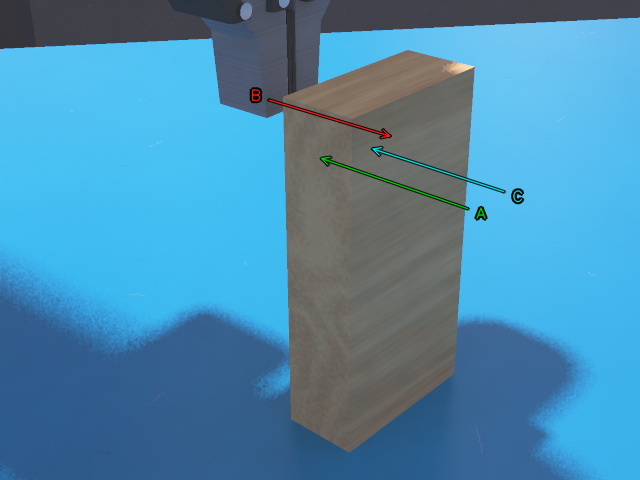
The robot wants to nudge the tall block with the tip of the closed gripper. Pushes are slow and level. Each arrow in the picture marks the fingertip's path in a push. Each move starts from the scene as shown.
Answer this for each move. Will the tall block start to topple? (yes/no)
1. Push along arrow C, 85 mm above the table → yes
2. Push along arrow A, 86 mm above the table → yes
